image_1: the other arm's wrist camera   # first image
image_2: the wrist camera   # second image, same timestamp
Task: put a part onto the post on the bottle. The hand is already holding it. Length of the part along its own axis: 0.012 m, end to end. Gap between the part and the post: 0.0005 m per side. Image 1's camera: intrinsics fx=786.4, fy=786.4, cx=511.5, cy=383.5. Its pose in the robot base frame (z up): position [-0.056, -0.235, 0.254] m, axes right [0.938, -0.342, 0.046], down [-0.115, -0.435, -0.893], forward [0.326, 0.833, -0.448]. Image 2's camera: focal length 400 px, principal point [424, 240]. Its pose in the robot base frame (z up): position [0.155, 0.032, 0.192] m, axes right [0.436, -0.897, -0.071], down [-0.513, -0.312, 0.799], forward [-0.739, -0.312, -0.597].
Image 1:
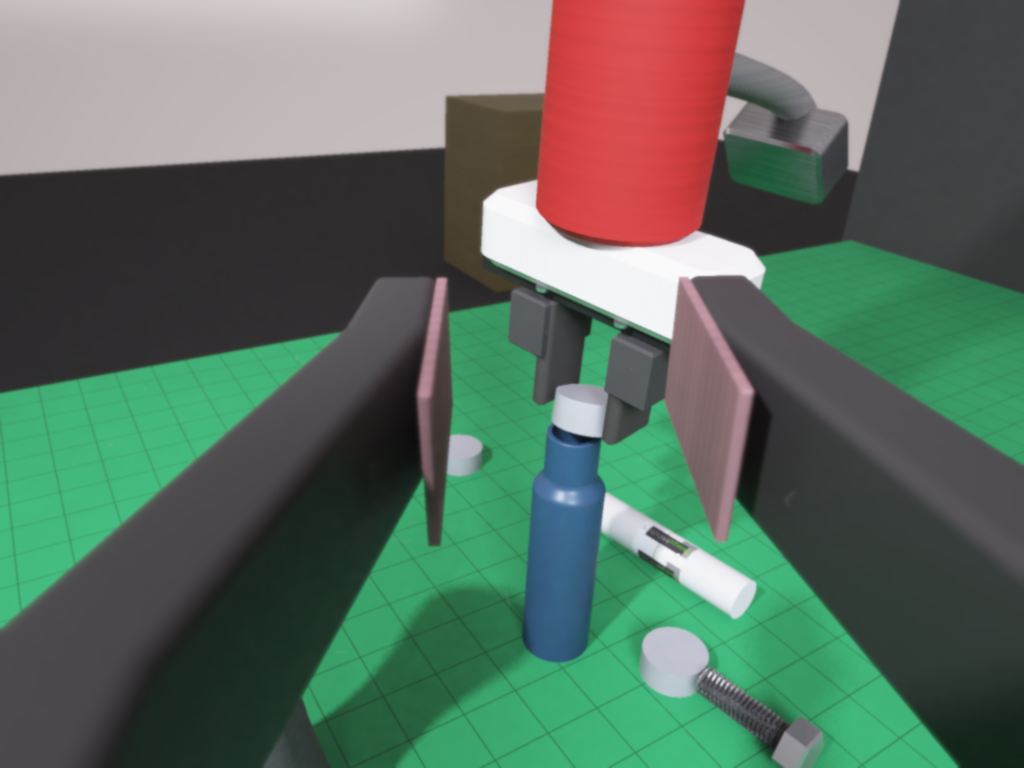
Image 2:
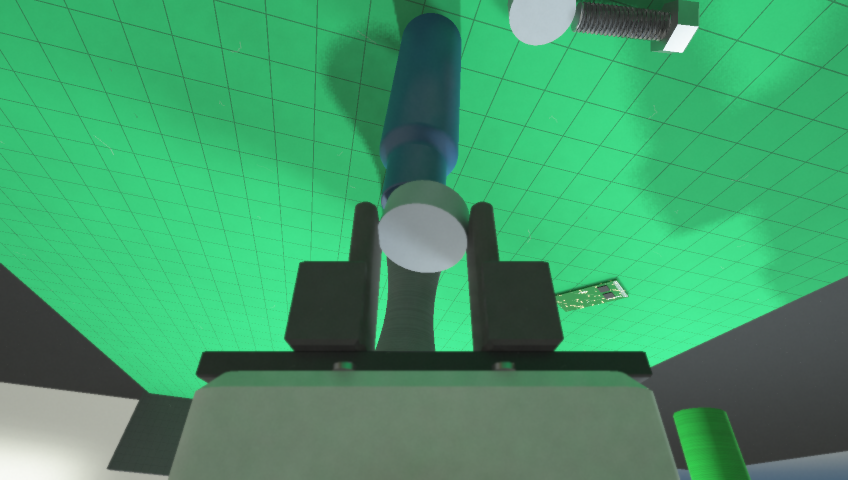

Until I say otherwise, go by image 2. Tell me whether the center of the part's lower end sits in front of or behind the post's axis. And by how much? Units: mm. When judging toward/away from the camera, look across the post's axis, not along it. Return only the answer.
1 mm in front
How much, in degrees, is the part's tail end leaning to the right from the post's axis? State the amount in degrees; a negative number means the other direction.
-5.2
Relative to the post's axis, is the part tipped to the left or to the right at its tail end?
left
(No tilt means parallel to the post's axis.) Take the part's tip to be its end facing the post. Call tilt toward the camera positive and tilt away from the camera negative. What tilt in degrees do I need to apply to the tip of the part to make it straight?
+11.4°
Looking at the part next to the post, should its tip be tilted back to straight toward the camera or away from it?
Its tip should be tilted back toward the camera.
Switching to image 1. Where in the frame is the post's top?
[574, 432]
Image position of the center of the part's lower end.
[587, 425]
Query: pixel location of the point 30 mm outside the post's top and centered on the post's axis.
[581, 360]
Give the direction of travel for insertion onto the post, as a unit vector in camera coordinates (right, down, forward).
[-0.05, 0.89, 0.45]
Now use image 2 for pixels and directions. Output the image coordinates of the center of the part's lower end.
[427, 215]
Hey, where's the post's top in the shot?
[412, 205]
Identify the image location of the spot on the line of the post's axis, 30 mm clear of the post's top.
[403, 284]
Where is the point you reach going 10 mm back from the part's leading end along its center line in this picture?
[422, 236]
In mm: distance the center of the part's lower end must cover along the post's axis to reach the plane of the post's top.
5 mm
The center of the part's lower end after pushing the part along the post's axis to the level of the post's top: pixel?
[428, 204]
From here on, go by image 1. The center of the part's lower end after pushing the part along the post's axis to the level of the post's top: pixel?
[586, 436]
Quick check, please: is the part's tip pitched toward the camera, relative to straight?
Yes
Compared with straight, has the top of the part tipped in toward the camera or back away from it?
It has tipped 12.0 degrees back away from the camera.
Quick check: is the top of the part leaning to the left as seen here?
No.
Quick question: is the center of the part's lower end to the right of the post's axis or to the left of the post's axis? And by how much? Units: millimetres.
5 mm right
